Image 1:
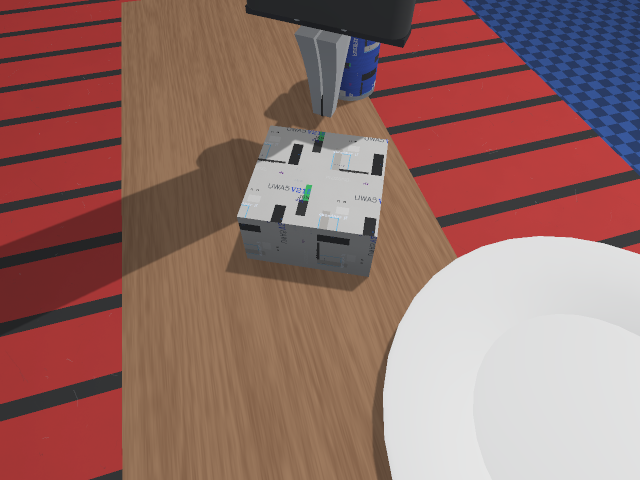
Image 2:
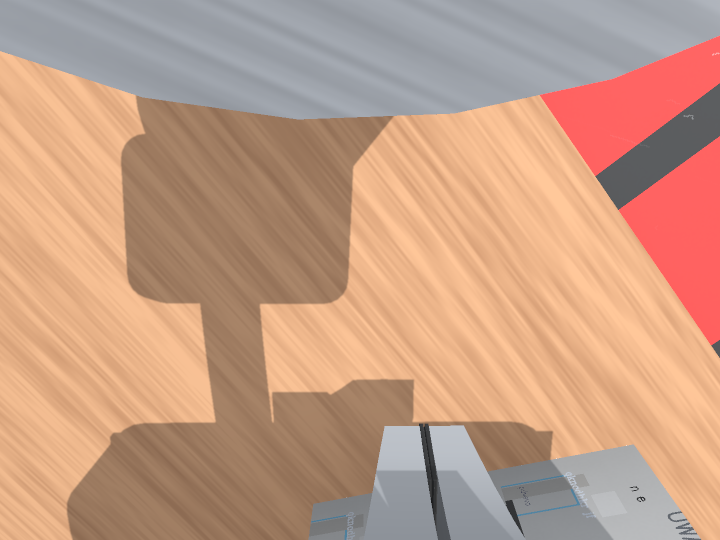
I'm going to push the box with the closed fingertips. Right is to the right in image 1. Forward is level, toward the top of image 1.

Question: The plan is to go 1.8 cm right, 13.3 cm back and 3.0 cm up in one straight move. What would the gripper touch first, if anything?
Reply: The box
